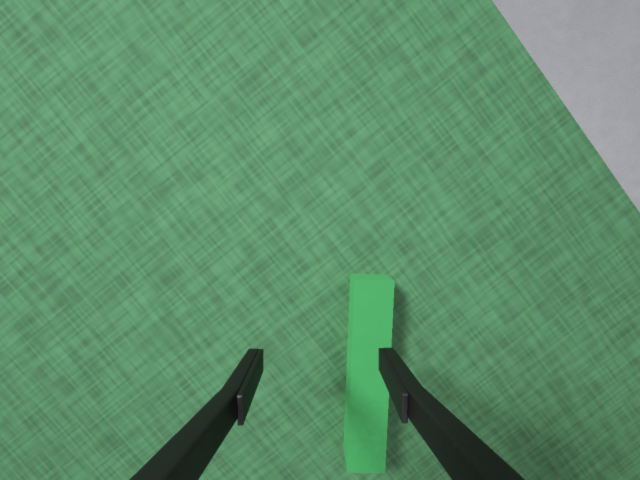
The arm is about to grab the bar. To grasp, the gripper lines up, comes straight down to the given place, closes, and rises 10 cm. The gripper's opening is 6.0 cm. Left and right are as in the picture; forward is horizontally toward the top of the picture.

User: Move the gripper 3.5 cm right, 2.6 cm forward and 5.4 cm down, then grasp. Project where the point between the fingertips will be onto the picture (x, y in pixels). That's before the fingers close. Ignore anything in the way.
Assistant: [366, 284]

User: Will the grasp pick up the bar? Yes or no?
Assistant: Yes
